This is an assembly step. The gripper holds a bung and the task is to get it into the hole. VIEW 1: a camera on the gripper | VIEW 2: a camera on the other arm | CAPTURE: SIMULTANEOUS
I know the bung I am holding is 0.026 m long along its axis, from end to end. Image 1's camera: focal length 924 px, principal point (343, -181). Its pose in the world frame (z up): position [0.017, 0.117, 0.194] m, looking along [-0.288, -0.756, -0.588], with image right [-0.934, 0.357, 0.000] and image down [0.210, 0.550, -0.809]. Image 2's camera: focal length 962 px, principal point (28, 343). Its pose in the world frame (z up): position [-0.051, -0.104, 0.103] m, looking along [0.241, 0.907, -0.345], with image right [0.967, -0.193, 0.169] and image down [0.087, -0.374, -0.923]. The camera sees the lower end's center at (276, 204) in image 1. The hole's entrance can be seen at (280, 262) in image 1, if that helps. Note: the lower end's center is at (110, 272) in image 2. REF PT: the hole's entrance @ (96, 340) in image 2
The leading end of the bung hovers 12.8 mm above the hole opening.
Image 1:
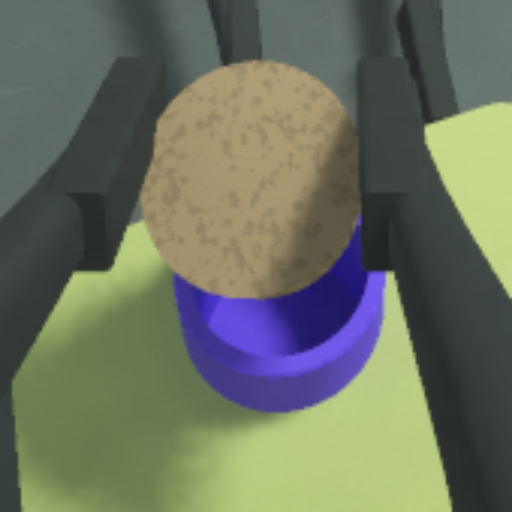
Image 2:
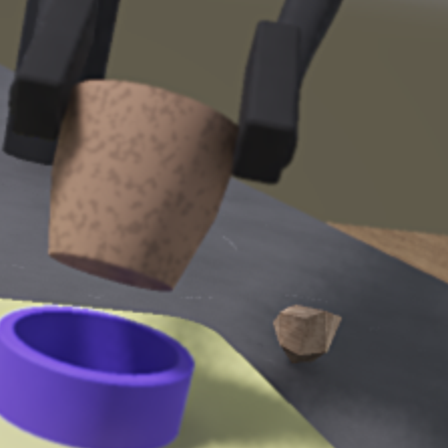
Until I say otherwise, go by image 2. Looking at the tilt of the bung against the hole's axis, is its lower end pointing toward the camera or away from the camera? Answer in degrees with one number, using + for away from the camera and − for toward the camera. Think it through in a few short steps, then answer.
If it were straight, the bung would be seen about 75° from end-on
It's seen about 98° from end-on
Its top leans 98 - 75 = 23° away from the camera, so its lower end points toward the camera
Answer: -23
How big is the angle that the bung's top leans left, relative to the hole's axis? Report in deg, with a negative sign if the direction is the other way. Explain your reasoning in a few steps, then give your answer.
Lower end at (110, 272)
20 mm back along its center line: (145, 154)
If it were straight, that would be at (136, 149)
The difference has a component of 10.2 px right
At about 6.32 px/mm, that's 10.2 / 6.32 = 1.6 mm
Its top leans asin(1.6 / 20) = 5° that way, so its lower end points left
Answer: -5
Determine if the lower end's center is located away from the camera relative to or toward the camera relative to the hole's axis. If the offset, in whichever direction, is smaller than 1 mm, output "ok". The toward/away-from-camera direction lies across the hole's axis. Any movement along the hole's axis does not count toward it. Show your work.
Image 2: lower end at (110, 272), hole at (96, 340)
Image 1: lower end at (276, 204), hole at (280, 262)
Let g be the gap along the axis, d the offset away from image 2's camera, and s the offset to the right in image 2
s ≈ 0.0 mm
In image 2 it looks 11.3 mm out along the axis: 0.94 g + 0.33 d = 11.3
In image 1 it looks 8.1 mm out along the axis: 0.48 g - 0.87 d + 0.09 s = 8.1
Solving: g = 12.8 mm, d = -2.2 mm
Answer: toward
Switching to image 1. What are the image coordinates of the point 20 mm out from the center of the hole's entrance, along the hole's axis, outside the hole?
(274, 191)
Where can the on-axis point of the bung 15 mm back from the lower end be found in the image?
(263, 187)
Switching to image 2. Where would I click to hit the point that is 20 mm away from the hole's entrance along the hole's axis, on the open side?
(119, 225)
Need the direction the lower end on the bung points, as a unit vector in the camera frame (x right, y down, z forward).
[-0.29, 0.96, -0.04]
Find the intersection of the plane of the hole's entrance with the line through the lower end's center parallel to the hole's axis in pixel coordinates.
(95, 345)
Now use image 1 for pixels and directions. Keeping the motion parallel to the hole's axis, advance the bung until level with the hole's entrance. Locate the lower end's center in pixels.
(280, 248)
